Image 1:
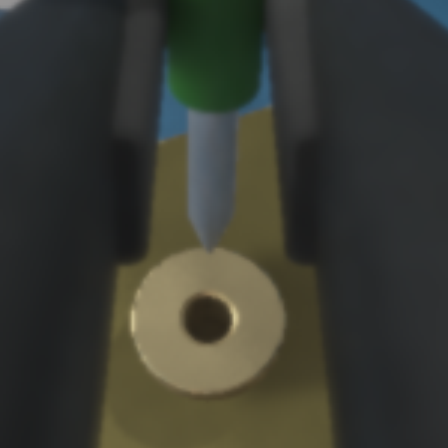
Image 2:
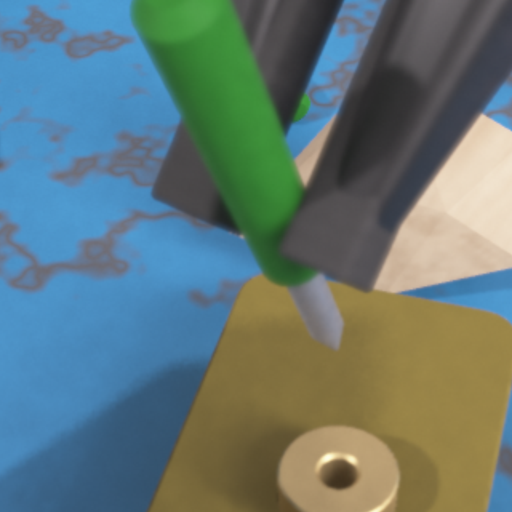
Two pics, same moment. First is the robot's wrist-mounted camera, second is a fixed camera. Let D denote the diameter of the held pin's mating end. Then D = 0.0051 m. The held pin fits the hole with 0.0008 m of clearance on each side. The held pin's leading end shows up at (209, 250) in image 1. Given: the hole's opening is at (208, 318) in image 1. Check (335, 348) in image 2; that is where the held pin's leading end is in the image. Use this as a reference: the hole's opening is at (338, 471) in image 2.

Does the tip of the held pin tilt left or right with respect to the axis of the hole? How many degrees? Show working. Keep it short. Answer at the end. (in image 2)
Tip at (335, 348)
50 mm back along its center line: (249, 159)
If it were straight, that would be at (349, 56)
The difference has a component of 91.9 px left
At about 8.75 px/mm, that's 91.9 / 8.75 = 10.5 mm
Its tail end leans asin(10.5 / 50) = 12° that way, so its tip points right
=> Right, 12°
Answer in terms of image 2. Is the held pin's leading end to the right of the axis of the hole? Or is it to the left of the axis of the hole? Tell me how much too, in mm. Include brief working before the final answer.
Tip at (335, 348), hole at (338, 471)
Gap along the axis ≈ 31.8 mm
Pushed straight in, it lands at (329, 475)
Its miss has a component of 8.4 px left
Scale that way ≈ 5.87 px/mm
Offset = 8.4 / 5.87 = 1.4 mm
=> Left, 1.4 mm
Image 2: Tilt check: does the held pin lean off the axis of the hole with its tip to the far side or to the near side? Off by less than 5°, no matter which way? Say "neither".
Far side
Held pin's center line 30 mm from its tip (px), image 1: (214, 67)
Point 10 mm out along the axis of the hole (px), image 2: (340, 434)
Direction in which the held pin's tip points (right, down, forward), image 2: [0.21, 0.36, 0.91]
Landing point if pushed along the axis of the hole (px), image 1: (213, 307)
